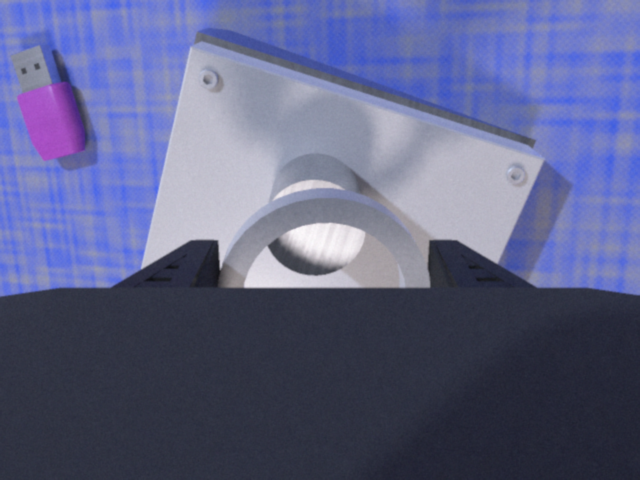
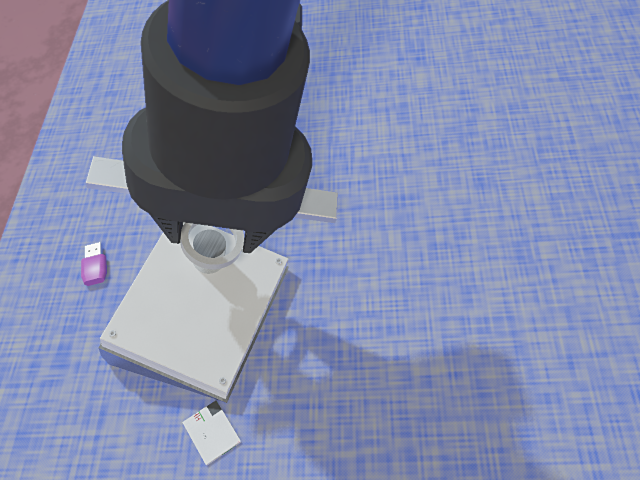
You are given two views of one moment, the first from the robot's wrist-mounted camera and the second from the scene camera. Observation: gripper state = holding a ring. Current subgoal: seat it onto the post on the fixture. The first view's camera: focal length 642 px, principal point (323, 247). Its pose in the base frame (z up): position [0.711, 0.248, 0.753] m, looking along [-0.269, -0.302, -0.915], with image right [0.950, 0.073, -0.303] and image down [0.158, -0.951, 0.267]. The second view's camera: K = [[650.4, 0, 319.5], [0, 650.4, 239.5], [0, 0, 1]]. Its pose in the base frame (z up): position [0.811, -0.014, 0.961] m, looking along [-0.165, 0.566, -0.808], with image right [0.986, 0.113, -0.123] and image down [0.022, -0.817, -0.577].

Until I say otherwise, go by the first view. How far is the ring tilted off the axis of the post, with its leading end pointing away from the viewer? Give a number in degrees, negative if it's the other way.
+1
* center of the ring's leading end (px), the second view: (211, 241)
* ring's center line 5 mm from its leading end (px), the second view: (212, 237)
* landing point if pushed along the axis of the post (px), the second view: (211, 252)
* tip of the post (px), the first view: (314, 229)
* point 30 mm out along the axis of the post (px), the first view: (312, 293)
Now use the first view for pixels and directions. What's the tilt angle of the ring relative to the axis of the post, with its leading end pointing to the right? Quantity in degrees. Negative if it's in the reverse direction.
-4
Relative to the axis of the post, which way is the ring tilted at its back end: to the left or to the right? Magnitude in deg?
4° right
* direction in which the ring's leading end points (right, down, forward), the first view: [-0.06, -0.35, 0.93]
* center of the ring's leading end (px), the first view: (322, 285)
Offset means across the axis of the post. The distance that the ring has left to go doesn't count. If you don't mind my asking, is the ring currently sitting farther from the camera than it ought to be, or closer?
farther
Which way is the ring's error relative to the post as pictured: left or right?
Right
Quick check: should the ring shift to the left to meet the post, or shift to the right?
It should shift to the left.
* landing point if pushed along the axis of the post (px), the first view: (322, 256)
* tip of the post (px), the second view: (209, 243)
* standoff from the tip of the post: 14.2 mm
